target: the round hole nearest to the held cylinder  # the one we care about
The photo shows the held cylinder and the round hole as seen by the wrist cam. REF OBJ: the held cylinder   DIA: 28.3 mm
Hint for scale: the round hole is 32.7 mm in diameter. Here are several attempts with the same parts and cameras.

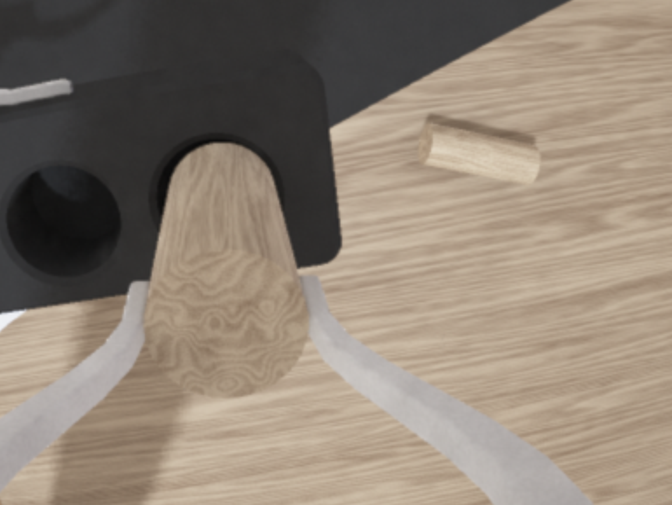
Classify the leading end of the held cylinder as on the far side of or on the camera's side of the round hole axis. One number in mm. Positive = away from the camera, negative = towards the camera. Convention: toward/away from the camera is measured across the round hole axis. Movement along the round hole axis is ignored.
-1.6

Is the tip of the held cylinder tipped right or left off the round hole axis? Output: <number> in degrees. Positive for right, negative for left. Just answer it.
0

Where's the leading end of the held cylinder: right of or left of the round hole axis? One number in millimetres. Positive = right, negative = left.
+1.5
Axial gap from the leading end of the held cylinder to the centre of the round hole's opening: 0.7 mm

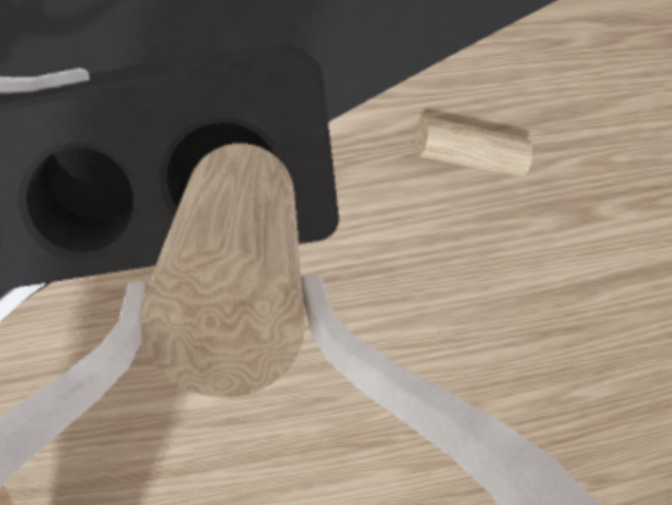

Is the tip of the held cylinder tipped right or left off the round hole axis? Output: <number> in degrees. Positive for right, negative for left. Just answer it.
+4

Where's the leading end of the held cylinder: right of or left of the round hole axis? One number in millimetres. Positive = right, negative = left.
+4.6
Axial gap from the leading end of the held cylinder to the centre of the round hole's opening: 18.2 mm

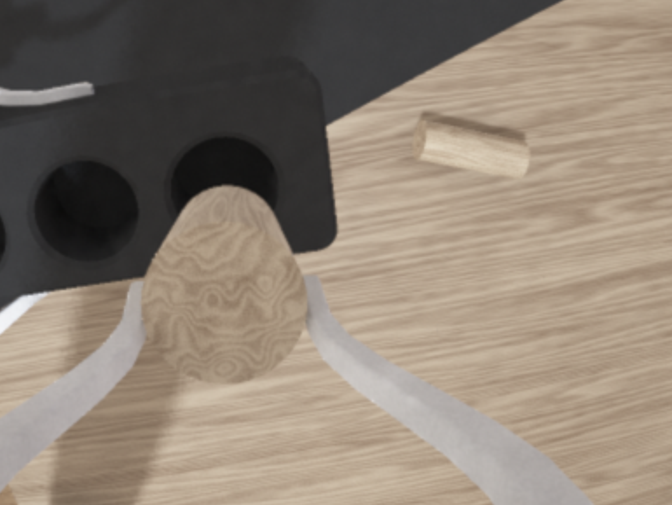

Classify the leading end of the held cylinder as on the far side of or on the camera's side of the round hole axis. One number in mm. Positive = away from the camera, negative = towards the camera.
+5.8

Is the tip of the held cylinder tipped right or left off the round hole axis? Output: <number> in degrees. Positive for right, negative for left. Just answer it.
+1

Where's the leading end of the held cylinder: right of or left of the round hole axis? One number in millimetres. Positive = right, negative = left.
0.0
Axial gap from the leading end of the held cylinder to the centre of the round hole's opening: 25.1 mm

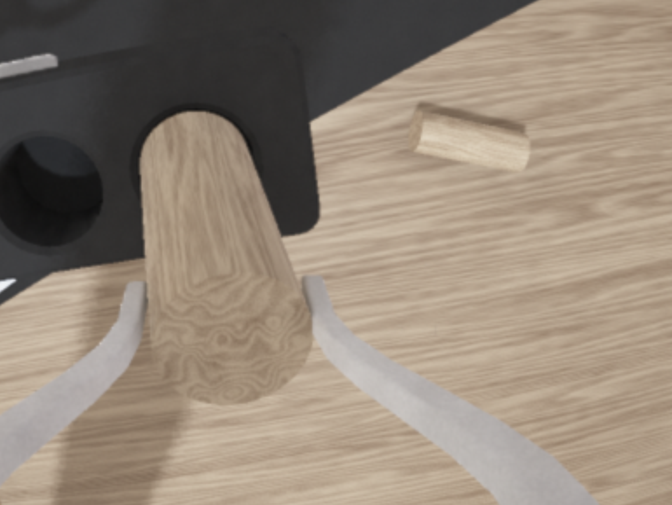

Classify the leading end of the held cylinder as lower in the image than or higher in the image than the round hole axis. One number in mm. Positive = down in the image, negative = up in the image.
-3.8

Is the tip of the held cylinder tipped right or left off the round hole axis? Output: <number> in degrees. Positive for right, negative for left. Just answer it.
-6

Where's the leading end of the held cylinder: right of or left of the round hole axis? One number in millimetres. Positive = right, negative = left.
-0.2

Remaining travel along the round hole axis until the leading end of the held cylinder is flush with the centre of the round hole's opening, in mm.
Unclear when looking along the axis: roughly 3 to 25 mm. A look from the side would settle it.

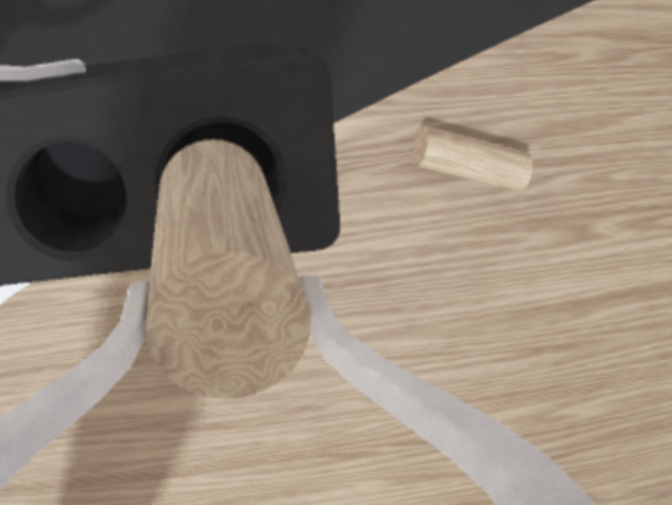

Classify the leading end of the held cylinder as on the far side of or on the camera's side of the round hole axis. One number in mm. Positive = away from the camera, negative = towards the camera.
+0.6

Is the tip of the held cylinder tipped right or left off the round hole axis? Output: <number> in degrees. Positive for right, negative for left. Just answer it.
-2

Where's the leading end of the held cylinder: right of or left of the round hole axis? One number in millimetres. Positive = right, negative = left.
-2.3
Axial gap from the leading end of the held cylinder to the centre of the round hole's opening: 8.1 mm

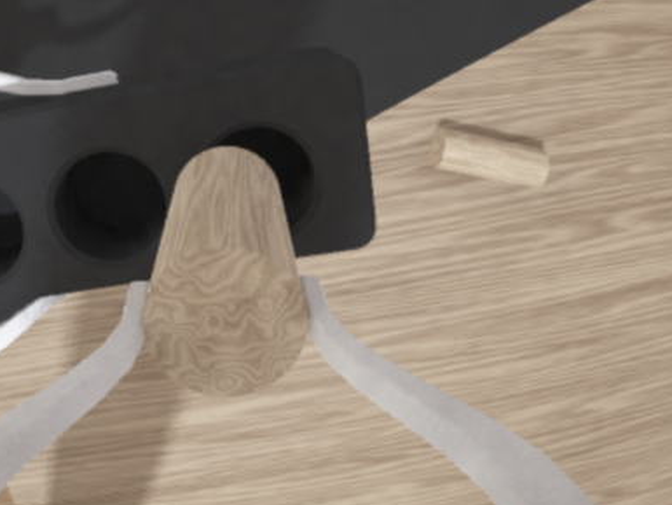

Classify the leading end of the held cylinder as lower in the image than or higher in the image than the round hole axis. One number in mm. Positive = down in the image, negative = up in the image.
+0.6

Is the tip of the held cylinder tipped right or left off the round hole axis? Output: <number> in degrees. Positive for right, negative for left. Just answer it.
+1

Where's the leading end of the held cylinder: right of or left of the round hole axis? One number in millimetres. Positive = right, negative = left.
-9.1

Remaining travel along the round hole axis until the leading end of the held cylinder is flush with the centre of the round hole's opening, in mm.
Unclear when looking along the axis: roughly 6 to 28 mm. A look from the side would settle it.

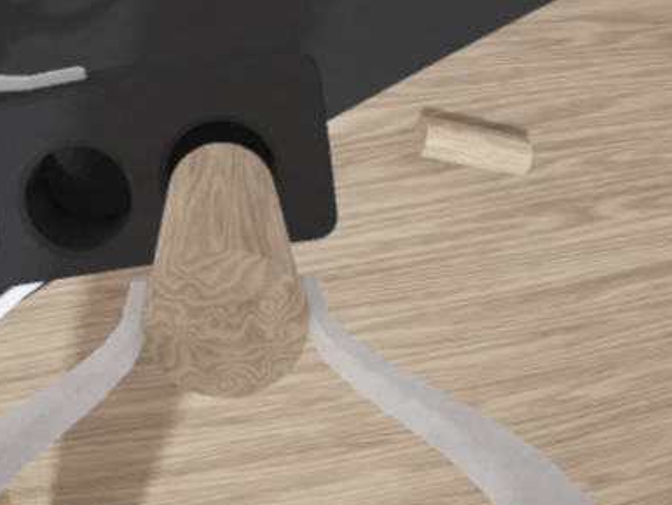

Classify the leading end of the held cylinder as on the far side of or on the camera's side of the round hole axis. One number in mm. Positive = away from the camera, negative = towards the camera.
0.0

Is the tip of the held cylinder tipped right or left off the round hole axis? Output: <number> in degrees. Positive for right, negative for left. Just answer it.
0

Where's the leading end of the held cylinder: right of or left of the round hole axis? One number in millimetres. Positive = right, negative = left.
0.0
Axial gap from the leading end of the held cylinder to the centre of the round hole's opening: 17.9 mm

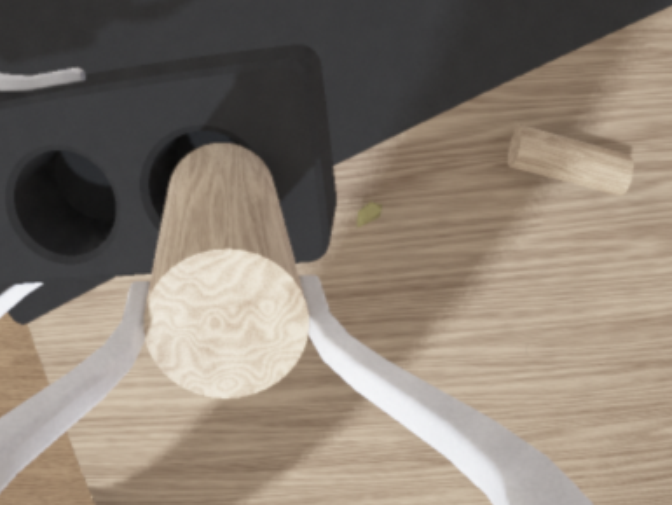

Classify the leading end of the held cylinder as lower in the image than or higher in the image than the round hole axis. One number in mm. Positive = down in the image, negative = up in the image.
-0.5

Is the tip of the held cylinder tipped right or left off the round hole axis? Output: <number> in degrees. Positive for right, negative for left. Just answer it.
-12

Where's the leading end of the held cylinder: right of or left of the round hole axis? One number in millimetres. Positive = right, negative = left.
+5.8
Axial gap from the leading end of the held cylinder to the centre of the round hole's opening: 4.4 mm
